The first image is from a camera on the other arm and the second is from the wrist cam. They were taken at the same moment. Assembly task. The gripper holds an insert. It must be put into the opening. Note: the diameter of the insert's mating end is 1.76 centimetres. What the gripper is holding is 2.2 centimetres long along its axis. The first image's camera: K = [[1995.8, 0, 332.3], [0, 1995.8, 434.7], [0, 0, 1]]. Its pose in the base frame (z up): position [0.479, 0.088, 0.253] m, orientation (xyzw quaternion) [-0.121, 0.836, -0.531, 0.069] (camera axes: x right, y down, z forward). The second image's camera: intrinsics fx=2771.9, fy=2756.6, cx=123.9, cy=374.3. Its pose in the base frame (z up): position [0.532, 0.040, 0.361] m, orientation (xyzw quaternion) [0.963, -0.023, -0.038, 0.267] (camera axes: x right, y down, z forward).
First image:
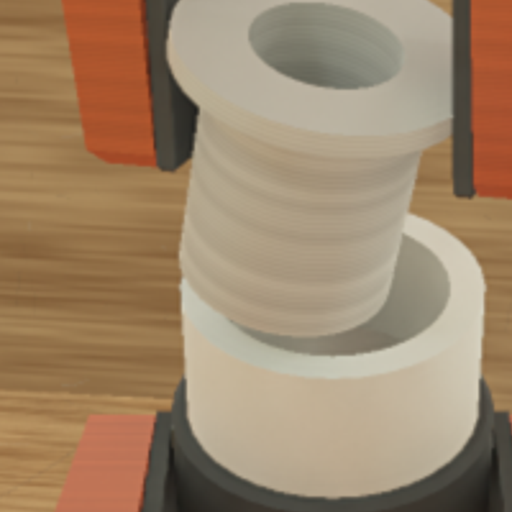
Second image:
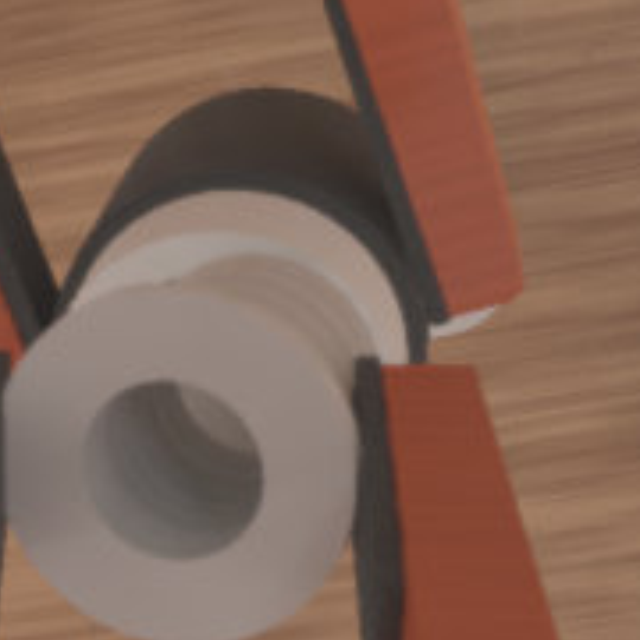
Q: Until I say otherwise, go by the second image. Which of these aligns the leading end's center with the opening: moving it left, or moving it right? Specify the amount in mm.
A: 1.9 mm left
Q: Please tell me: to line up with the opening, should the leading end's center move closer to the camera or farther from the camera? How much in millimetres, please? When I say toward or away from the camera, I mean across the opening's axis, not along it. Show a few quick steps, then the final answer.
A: The second image: leading end at (258, 374), opening at (220, 405)
The first image: leading end at (285, 267), opening at (332, 284)
Let g be the gap along the axis, d the offset away from the second image's camera, and s the offset to the right in the second image
s ≈ 1.9 mm
In the second image it looks -2.9 mm out along the axis: 0.32 g + 0.95 d - 0.01 s = -2.9
In the first image it looks 1.5 mm out along the axis: 0.82 g + 0.48 d + 0.32 s = 1.5
Solving: g = 3.6 mm, d = -4.2 mm
So: 4.2 mm farther
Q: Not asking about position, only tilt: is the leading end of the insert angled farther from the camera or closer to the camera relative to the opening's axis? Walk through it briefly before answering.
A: Leading end at (258, 374)
20 mm back along its center line: (178, 463)
If it were straight, that would be at (231, 466)
The difference has a component of 14.3 px farther from the camera
At about 14.76 px/mm, that's 14.3 / 14.76 = 1.0 mm
Its tail end leans asin(1.0 / 20) = 3° that way, so its leading end points closer to the camera
So: closer
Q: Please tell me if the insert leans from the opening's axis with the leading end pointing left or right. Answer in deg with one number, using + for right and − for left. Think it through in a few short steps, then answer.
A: Leading end at (258, 374)
20 mm back along its center line: (178, 463)
If it were straight, that would be at (231, 466)
The difference has a component of 51.4 px left
At about 15.78 px/mm, that's 51.4 / 15.78 = 3.3 mm
Its tail end leans asin(3.3 / 20) = 9° that way, so its leading end points right
So: 9
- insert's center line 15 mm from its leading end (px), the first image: (313, 116)
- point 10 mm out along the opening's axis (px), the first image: (332, 184)
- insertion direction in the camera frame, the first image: [0.00, 0.77, 0.64]
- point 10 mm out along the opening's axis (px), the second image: (206, 449)
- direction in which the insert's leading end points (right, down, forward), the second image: [0.30, -0.29, 0.91]
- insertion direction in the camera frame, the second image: [0.13, -0.29, 0.95]
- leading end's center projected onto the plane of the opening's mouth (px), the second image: (262, 360)
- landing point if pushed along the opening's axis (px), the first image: (286, 301)
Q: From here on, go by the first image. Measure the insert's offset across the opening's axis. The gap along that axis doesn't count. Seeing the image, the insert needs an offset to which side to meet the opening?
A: The right
